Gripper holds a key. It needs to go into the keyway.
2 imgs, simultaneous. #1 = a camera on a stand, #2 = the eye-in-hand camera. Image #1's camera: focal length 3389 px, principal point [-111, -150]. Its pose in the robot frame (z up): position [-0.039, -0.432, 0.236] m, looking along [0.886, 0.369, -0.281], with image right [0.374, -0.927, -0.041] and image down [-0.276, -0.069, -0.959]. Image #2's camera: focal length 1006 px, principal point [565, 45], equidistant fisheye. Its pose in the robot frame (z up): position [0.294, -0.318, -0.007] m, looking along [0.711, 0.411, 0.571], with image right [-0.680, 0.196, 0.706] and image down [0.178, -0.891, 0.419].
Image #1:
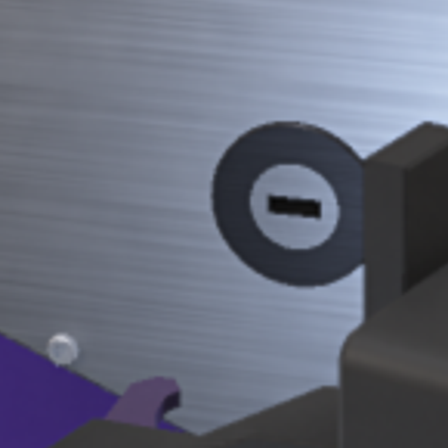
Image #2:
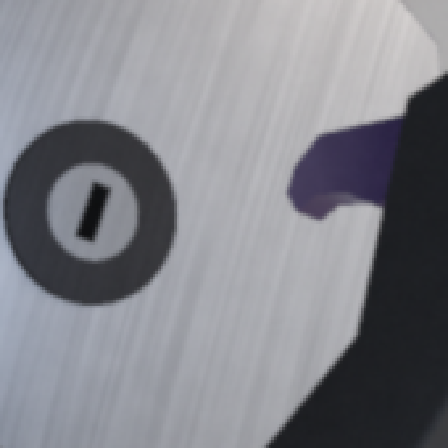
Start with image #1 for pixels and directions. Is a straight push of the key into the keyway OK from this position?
Yes. It's lined up and straight, so guide it straight in.
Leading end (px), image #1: [166, 385]
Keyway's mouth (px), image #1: [294, 206]
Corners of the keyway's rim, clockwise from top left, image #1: [267, 194], [321, 200], [321, 219], [267, 213]
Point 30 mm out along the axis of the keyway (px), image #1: [240, 281]
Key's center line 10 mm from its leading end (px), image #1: [143, 416]
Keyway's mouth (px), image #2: [93, 212]
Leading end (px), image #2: [301, 185]
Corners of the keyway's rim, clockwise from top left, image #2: [93, 180], [111, 188], [93, 243], [74, 236]
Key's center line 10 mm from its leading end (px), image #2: [359, 176]
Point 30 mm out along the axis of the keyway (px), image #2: [161, 203]
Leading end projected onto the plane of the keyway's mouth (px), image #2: [92, 212]
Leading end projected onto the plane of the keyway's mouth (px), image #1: [294, 207]
